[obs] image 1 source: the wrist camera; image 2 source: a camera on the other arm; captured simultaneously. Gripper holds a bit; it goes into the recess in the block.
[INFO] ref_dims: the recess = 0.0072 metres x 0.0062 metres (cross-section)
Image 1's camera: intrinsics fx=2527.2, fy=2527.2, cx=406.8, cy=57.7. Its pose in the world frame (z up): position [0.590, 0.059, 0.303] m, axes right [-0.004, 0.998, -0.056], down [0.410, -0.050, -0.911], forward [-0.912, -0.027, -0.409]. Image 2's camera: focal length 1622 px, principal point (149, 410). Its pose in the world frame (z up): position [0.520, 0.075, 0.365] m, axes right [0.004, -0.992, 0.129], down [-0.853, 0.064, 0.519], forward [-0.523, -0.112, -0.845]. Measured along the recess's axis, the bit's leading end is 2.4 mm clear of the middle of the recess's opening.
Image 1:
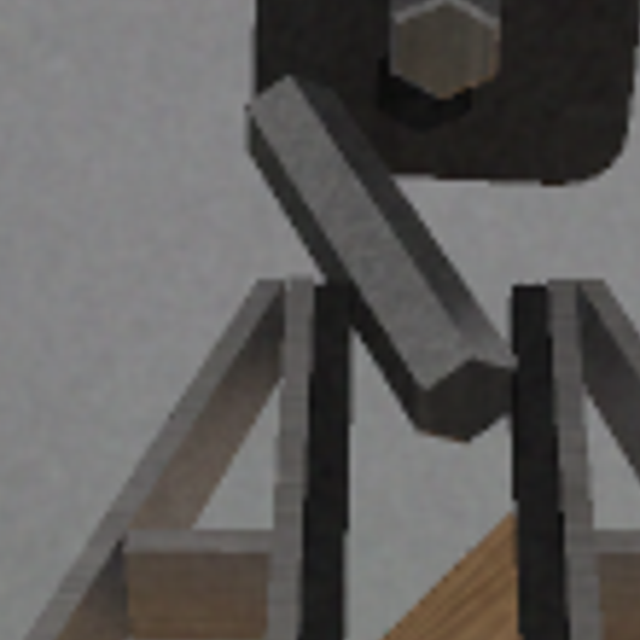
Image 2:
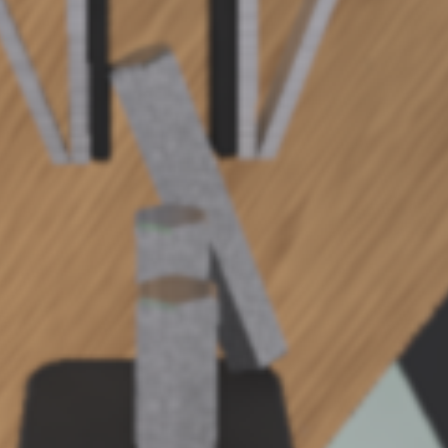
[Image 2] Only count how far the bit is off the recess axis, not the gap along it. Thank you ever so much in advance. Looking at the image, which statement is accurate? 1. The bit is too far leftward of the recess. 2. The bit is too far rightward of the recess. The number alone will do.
2

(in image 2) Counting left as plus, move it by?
8.6 mm

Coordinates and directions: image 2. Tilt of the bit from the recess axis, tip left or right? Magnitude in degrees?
21 degrees right

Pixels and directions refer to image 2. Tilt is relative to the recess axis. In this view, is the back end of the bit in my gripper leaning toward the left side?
Yes
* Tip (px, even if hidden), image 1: (287, 116)
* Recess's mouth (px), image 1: (423, 86)
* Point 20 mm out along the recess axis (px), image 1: (425, 254)
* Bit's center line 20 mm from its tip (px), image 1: (398, 288)
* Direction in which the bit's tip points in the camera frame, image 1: [-0.36, -0.48, 0.80]
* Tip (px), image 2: (258, 357)
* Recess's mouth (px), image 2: (167, 387)
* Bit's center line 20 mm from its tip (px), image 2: (183, 169)
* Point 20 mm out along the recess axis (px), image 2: (167, 187)
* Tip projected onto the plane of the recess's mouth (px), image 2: (257, 380)
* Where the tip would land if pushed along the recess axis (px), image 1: (289, 98)

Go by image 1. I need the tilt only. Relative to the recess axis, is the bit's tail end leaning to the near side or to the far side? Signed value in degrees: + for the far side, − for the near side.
2

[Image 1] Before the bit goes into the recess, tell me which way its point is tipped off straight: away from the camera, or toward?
Toward
